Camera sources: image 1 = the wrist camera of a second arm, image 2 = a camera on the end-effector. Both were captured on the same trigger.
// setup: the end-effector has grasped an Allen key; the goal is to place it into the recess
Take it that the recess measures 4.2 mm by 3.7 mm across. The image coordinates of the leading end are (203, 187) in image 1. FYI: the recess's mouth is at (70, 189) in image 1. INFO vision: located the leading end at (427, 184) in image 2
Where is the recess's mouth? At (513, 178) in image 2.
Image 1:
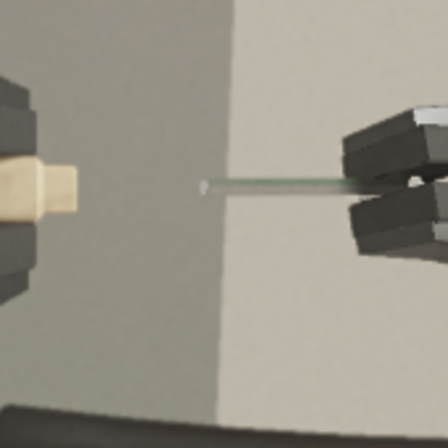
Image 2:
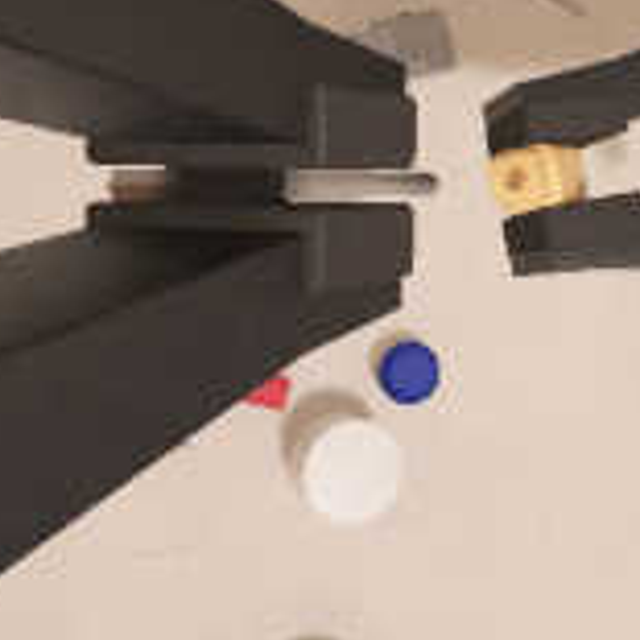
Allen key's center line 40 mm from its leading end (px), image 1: (383, 186)
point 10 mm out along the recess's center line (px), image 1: (126, 188)
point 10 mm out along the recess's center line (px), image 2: (490, 178)
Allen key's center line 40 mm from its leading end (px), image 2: (290, 183)
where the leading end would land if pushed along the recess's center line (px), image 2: (495, 182)
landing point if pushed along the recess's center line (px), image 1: (66, 188)
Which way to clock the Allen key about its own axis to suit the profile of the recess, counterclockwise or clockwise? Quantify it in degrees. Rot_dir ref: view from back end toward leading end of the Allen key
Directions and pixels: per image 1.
Unclear from this view: somewhere between 4° counterclockwise and 48° counterclockwise. I'd look again from closer, or from another side.
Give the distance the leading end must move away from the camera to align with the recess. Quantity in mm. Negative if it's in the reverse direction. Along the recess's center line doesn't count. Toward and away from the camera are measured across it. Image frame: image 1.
-3
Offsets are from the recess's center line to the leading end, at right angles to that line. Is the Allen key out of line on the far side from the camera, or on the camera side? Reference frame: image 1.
On the far side from the camera, 3 mm.
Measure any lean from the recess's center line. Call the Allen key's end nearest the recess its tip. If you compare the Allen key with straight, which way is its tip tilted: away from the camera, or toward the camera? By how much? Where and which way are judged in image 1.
Away from the camera, 3 degrees
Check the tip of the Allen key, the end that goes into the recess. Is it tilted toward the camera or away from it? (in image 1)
Away from it
